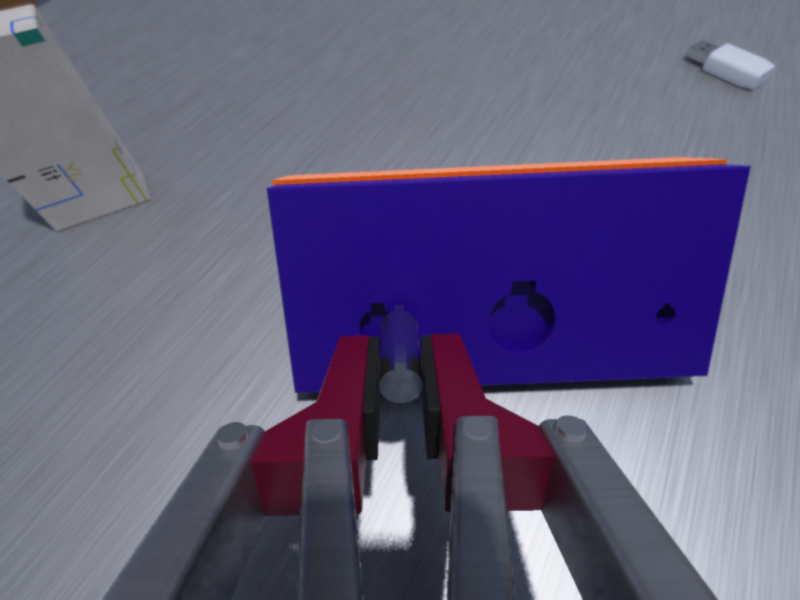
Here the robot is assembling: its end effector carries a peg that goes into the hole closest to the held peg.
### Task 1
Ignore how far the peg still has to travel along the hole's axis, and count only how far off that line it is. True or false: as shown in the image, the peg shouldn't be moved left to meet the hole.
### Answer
False

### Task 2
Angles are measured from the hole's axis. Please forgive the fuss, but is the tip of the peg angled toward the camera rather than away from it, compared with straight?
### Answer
Yes

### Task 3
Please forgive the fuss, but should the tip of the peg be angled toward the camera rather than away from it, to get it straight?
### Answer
No

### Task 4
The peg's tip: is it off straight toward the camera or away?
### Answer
Toward, by 9°.

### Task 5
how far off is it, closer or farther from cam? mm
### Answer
closer, 3 mm
